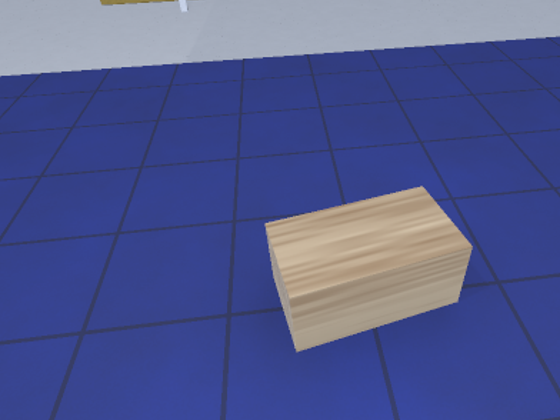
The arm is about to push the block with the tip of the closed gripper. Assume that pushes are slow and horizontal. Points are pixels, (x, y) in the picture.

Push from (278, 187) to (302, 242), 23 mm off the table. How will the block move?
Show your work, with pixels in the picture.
In the picture, it goes mostly down.
The center of mass is at (363, 263). Projected to the push's height, it's at (364, 246).
The push's line passes left of the center of mass.
Pushing down, left of the center of mass, turns it counterclockwise.
Answer: It slides, and turns counterclockwise by about 20° (seen from above).
